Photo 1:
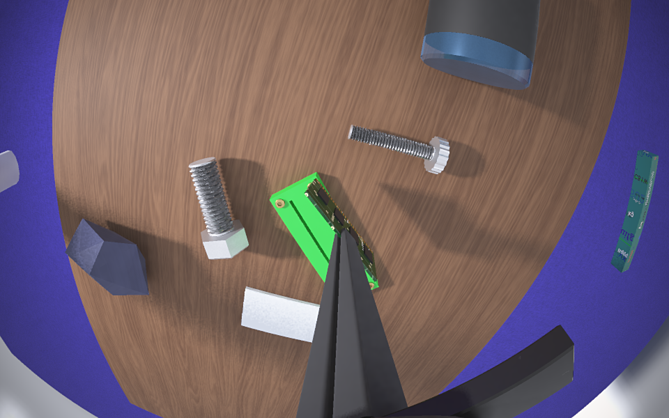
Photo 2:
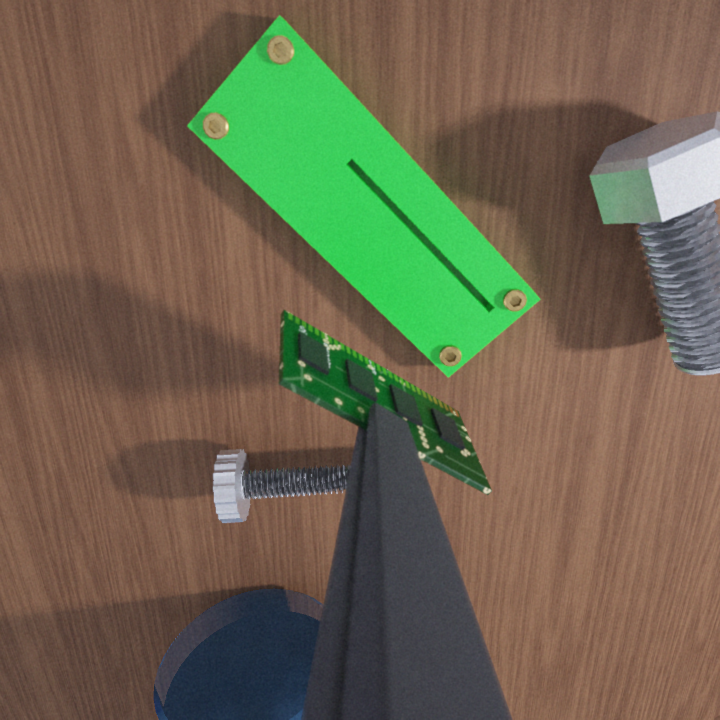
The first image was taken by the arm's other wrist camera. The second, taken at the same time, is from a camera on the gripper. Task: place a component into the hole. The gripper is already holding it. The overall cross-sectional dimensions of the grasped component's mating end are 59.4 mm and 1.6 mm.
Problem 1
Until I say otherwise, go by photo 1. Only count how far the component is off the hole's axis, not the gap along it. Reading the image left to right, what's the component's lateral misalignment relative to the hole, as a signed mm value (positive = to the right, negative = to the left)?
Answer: +21 mm
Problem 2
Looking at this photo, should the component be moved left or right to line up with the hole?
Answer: It should be moved left.
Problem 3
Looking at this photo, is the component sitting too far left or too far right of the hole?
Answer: It's sitting too far right.
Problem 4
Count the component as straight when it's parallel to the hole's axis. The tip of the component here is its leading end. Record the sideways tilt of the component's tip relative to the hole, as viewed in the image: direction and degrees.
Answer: Right, 4°
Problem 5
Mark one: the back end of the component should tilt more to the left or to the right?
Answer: right
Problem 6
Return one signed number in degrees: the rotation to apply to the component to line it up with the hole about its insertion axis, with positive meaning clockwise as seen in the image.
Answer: 10
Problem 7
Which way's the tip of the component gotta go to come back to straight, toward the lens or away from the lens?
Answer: Toward
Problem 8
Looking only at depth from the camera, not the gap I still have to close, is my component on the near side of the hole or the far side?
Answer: It's on the near side.
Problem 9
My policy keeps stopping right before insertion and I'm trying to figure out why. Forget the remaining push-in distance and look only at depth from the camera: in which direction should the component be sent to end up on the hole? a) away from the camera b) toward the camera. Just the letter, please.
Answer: a
